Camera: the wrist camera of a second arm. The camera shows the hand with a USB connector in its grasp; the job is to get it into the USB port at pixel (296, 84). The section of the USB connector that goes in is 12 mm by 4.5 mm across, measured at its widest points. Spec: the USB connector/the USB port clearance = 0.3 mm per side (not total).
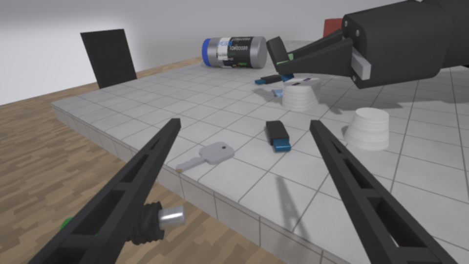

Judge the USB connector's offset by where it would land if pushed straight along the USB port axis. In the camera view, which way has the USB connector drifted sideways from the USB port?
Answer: To the left

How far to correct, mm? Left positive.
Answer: -8 mm

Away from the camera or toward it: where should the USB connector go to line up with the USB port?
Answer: Away from it

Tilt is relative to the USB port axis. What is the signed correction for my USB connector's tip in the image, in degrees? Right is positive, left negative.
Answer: -25°

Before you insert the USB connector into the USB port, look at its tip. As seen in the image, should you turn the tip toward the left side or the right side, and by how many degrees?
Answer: The left side, 25 degrees

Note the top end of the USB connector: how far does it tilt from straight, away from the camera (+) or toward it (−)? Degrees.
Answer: 15°

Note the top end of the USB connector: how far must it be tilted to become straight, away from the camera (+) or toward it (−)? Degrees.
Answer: -15°
